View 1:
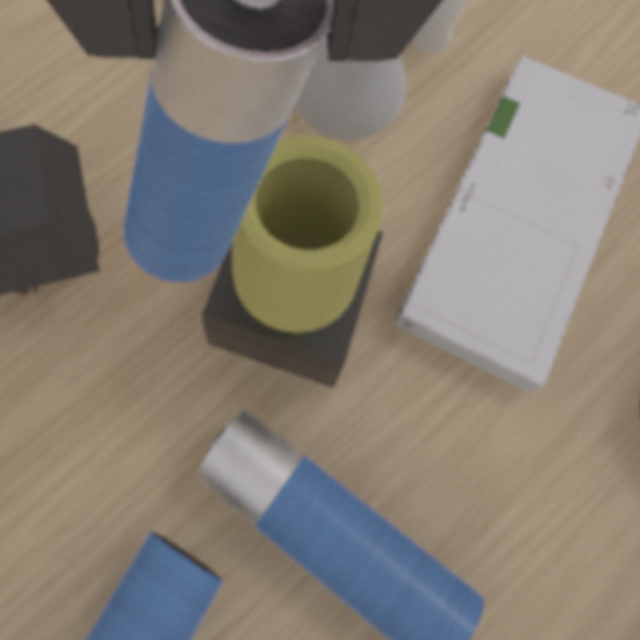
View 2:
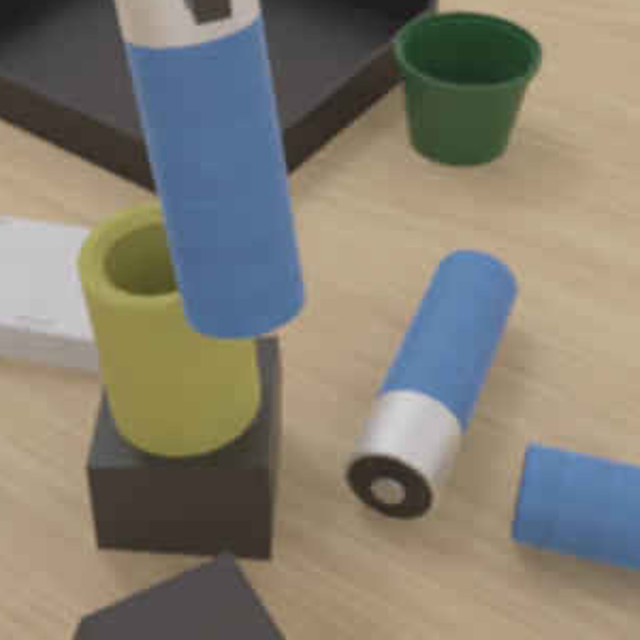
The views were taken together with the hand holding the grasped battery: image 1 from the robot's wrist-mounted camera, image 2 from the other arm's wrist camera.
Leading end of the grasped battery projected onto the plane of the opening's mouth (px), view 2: (248, 328)
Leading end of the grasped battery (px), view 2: (245, 305)
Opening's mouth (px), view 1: (307, 198)

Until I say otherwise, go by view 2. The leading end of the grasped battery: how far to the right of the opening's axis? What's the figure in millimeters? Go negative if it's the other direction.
13.7
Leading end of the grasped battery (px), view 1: (176, 233)
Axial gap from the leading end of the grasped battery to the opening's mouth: 5.3 mm
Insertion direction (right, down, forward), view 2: [0.11, 0.76, 0.64]

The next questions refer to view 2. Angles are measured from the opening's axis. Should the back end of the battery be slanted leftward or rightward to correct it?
It should be slanted rightward.

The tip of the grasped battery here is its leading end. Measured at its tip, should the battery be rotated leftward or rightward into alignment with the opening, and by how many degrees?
Leftward, 2.3°
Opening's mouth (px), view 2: (158, 250)
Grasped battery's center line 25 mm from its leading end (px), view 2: (220, 175)
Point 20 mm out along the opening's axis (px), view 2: (142, 164)
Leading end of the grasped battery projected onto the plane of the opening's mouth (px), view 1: (178, 244)

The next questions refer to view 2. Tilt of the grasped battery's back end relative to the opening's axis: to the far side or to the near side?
Far side

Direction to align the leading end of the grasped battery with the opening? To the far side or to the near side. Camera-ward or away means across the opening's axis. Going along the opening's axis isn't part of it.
Far side

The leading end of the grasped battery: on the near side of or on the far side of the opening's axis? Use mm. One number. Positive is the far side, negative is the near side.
-25.0
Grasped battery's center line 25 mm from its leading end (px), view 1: (196, 170)

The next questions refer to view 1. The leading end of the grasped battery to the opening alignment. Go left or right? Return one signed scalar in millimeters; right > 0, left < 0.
26.2

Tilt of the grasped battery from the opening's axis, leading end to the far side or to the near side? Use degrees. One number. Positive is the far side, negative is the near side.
-1.2
